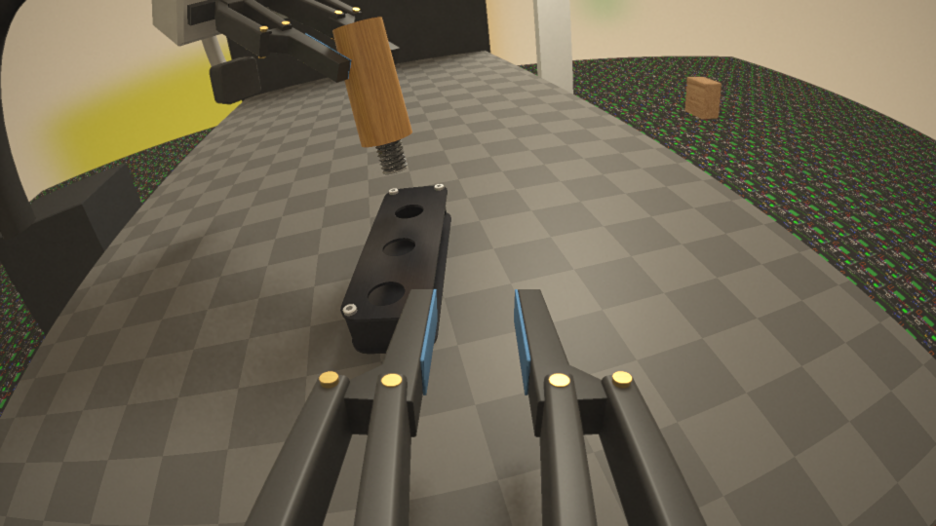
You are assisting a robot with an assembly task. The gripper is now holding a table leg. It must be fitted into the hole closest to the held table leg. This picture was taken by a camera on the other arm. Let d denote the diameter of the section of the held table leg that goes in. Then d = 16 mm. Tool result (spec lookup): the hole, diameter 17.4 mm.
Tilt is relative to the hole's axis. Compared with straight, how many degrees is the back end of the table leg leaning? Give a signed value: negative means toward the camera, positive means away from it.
+7°
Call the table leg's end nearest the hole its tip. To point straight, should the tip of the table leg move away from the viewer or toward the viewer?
away
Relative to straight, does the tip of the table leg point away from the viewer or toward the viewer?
toward
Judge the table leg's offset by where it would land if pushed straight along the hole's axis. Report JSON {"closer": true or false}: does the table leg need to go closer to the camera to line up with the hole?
{"closer": true}
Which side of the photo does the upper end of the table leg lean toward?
The left.
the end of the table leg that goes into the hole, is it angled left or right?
right
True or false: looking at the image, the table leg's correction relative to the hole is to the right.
True
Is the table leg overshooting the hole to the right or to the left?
left
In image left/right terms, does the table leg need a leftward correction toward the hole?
No
